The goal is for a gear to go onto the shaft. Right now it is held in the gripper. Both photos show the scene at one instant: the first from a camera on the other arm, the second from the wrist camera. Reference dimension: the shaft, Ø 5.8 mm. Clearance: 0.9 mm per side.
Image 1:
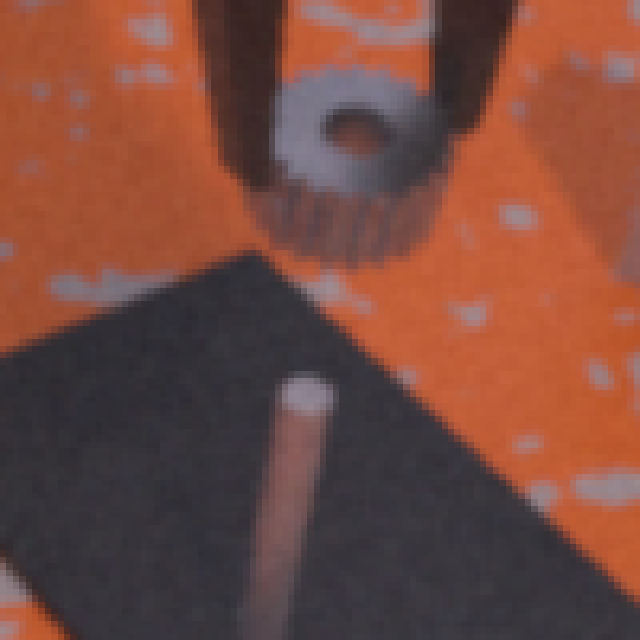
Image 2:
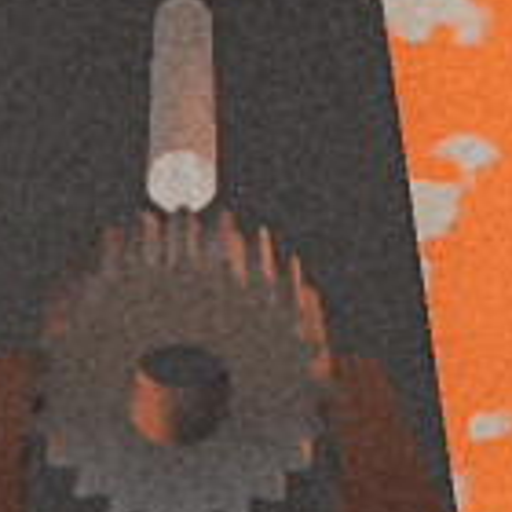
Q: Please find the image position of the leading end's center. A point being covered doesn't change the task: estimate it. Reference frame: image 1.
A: (338, 203)
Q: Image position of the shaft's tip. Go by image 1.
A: (306, 392)
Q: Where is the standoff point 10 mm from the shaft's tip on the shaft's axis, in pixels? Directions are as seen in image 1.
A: (319, 327)
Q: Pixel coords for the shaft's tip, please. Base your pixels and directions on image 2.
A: (182, 184)
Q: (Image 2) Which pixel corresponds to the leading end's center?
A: (181, 339)
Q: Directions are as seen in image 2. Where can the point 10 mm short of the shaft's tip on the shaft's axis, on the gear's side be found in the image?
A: (181, 233)
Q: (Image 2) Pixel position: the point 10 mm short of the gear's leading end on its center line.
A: (180, 392)
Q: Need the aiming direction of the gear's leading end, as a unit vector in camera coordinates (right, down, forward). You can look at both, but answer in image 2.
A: [0.00, -0.26, 0.96]
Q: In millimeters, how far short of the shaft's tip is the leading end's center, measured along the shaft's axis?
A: 26.9 mm
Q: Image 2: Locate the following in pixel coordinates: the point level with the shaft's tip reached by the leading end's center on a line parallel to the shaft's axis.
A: (181, 194)
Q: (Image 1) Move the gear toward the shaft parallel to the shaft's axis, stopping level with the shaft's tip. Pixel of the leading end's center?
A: (303, 387)
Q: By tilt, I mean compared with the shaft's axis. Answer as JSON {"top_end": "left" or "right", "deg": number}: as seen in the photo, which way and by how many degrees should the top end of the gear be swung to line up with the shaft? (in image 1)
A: {"top_end": "left", "deg": 3.2}
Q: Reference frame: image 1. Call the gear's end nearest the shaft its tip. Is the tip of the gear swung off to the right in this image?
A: No.
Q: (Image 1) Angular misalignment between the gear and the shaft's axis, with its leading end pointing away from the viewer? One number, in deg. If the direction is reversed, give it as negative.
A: 4.5
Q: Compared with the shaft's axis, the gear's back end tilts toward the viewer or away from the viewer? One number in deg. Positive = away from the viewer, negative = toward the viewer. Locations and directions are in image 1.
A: -4.5
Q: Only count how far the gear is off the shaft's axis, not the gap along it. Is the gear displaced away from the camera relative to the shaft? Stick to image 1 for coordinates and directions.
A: Yes
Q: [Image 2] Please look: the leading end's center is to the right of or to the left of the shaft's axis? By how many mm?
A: 0.0 mm
